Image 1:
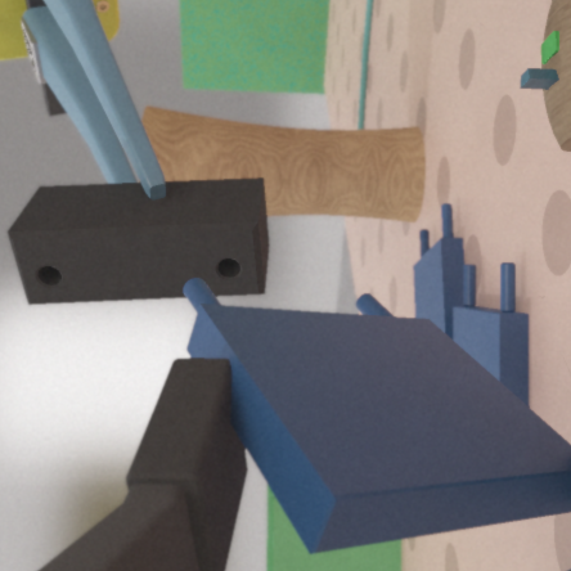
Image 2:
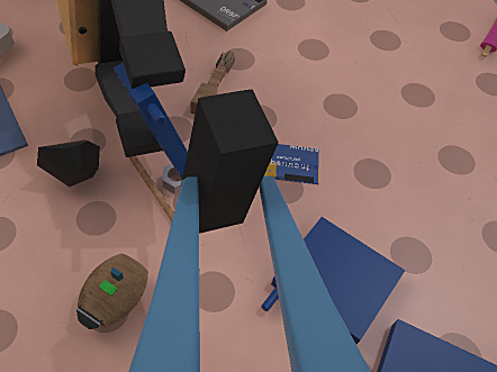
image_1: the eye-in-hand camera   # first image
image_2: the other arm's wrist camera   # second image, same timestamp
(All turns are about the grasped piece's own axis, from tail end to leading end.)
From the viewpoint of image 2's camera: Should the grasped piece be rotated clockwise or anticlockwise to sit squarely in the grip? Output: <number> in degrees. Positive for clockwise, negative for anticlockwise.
24
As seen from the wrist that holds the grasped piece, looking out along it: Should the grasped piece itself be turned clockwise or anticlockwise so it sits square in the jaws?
anticlockwise
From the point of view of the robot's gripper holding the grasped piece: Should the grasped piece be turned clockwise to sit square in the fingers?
no
